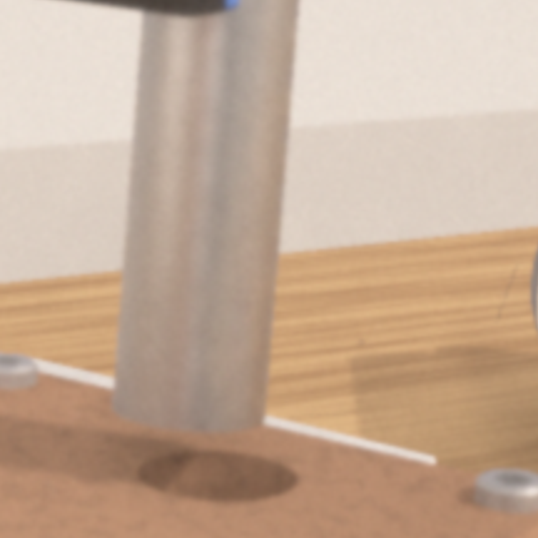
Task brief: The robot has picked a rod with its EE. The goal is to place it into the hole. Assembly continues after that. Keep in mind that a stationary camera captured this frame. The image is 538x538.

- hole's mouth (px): (217, 475)
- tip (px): (188, 412)
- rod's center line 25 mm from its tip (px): (213, 94)
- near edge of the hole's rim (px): (217, 501)
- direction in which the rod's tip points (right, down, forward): [-0.08, 0.99, 0.09]
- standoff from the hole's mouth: 4.3 mm
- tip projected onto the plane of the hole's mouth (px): (186, 466)

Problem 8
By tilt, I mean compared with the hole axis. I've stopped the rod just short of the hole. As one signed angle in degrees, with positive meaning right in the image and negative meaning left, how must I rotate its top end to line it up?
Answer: -2°

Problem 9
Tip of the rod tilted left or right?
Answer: Left

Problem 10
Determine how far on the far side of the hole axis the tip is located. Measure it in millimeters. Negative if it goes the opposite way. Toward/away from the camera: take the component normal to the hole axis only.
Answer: 1.9

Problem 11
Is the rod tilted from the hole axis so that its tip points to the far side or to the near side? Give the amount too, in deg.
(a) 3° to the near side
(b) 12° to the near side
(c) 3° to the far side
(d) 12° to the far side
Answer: a
